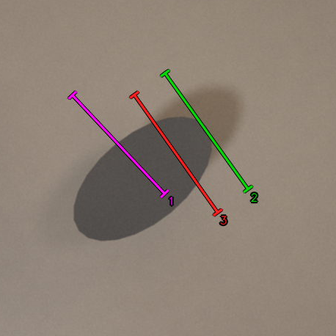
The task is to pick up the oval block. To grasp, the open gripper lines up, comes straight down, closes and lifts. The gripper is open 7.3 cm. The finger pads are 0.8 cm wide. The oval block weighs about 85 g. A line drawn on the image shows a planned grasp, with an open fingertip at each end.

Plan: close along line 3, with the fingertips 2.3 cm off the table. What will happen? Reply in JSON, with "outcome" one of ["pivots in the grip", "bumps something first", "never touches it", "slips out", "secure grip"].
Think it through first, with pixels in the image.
Open fingertips: (134, 94) and (217, 212)
Way in: clear.
The fingers overlap it by 1.9 cm from their tips.
Width at the pads: 3.5 cm
Once gripped, the pads press on it about 15° from head-on.
Weight: about 85 g
Center of mass: (143, 179), 2.1 cm horizontally from the middle of where it's gripped
The pads can hold that.
Answer: {"outcome": "secure grip"}
